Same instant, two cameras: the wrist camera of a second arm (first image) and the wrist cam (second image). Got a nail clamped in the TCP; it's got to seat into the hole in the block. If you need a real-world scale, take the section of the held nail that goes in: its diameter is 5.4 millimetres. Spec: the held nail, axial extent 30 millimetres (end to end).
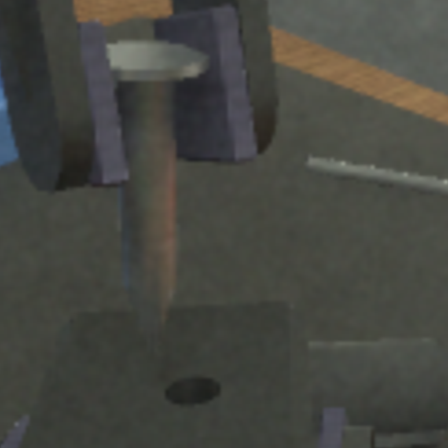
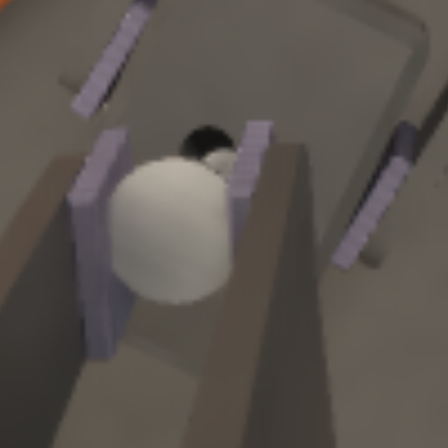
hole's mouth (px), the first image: (192, 390)
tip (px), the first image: (152, 351)
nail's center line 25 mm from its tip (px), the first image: (145, 106)
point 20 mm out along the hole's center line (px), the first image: (176, 209)
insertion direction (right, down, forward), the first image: [0.02, 0.93, 0.37]
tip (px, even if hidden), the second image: (238, 161)
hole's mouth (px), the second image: (207, 153)
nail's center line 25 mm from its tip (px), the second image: (186, 218)
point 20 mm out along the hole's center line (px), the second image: (179, 193)
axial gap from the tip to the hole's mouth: 5.7 mm
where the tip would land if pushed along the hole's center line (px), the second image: (244, 151)
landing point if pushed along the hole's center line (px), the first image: (157, 402)

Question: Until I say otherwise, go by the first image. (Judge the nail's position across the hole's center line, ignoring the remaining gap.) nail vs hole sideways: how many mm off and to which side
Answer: 3.6 mm, left

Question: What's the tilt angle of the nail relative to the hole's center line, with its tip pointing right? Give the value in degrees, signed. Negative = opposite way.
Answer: -4
